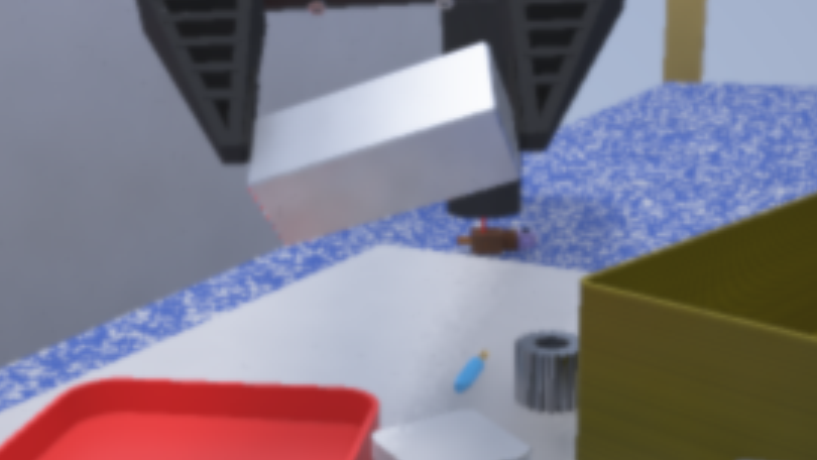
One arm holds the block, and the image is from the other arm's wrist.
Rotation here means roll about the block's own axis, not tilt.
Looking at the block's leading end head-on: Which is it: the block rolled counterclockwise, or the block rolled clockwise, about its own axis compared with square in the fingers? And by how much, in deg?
counterclockwise, 19°
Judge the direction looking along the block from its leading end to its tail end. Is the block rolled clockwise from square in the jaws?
no
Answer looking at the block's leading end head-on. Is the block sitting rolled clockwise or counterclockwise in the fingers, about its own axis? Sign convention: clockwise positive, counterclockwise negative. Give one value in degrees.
-19
